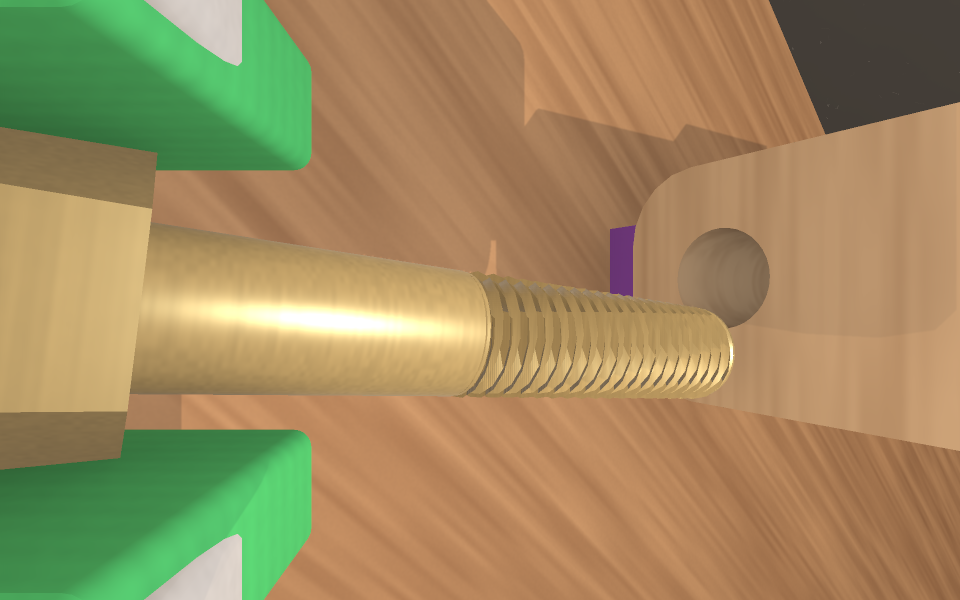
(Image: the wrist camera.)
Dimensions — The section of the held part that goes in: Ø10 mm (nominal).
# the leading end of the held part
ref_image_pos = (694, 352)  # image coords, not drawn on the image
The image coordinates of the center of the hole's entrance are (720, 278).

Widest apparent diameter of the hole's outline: 101 px
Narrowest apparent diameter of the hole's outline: 91 px
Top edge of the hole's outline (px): (718, 228)
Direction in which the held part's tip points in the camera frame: [0.83, 0.10, 0.54]
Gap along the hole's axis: 5.1 mm
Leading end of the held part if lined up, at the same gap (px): (691, 277)
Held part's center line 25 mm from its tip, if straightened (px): (503, 368)
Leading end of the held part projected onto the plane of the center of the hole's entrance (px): (722, 349)
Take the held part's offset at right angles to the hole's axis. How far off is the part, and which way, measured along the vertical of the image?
8.1 mm toward the bottom
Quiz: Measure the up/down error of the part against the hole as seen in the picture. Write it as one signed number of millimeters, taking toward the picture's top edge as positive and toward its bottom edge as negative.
-8.1 mm
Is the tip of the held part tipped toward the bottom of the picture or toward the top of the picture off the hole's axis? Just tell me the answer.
Down
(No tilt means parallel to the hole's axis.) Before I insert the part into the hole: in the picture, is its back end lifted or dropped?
Lifted
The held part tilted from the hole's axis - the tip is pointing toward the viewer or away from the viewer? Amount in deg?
1° away
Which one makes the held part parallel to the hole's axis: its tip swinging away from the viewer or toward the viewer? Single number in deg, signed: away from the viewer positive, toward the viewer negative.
-1
